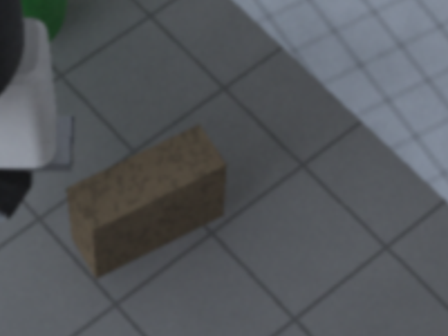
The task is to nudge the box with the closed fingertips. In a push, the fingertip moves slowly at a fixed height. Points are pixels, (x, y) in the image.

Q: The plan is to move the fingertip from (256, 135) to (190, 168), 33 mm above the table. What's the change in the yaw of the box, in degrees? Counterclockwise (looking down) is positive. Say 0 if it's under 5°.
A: 0
